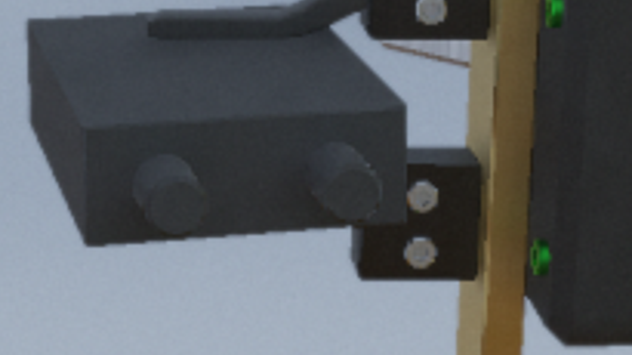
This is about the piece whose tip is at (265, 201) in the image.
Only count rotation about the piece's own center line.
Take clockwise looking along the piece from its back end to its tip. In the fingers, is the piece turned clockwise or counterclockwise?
Clockwise
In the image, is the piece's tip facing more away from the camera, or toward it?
Toward
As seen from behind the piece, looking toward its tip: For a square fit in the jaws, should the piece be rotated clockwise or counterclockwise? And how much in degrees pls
Counterclockwise, 3°
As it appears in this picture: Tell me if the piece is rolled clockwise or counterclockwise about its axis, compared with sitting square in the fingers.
Counterclockwise
